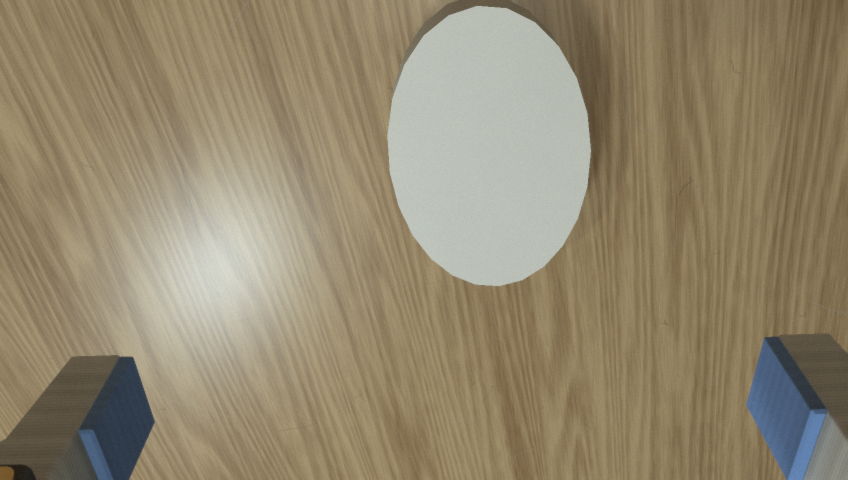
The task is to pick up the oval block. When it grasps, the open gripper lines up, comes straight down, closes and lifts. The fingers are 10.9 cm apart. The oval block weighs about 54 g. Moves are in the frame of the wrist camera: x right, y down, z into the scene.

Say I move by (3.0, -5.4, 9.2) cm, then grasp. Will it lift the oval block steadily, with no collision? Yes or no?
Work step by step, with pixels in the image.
Open fingertips: (359, 153) and (711, 140)
Their height above the table: 0.7 cm
Way in: clear.
The fingers overlap it by 0.6 cm from their tips.
Width at the pads: 6.0 cm
Once gripped, the pads press on it head-on.
Weight: about 54 g
Center of mass: (487, 152), 0.1 cm horizontally from the middle of where it's gripped
The pads can hold that.
Answer: Yes

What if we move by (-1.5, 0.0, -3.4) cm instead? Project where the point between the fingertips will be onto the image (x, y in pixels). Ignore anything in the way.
(339, 431)

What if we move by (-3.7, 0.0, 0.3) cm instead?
(242, 376)
